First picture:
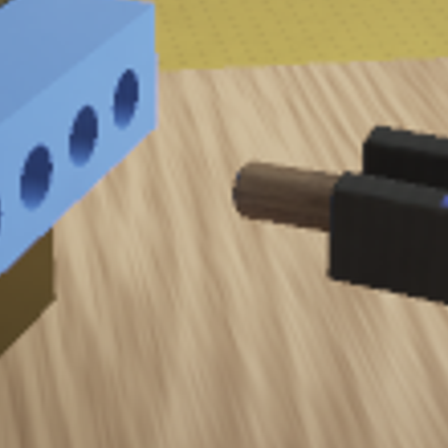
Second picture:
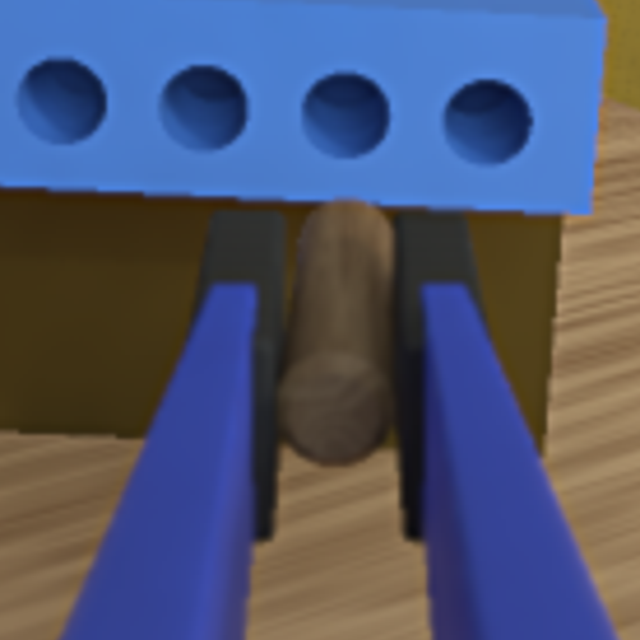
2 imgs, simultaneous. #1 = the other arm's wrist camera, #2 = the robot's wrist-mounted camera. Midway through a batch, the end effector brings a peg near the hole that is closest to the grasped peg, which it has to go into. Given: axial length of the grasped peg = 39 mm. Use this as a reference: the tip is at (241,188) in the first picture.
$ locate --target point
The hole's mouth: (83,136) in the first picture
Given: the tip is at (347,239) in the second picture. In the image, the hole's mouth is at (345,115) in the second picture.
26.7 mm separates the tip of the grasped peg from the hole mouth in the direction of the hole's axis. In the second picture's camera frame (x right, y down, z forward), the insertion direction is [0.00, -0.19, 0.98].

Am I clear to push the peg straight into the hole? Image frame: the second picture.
Not yet. Tilt the peg's tail end 3° to the far side, pivoting on its tip. Shift the peg 4 mm to the near side. Then push it straight in.
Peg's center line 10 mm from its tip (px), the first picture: (301,198)
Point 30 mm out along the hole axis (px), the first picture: (261,171)
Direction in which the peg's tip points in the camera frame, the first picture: [-0.92, -0.20, 0.34]
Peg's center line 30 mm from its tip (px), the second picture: (337,366)
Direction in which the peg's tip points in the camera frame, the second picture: [0.03, -0.13, 0.99]
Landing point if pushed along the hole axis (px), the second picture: (345,146)
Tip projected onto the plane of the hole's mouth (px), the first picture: (85,156)

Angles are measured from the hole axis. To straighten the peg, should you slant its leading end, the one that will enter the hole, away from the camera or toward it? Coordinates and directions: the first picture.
toward
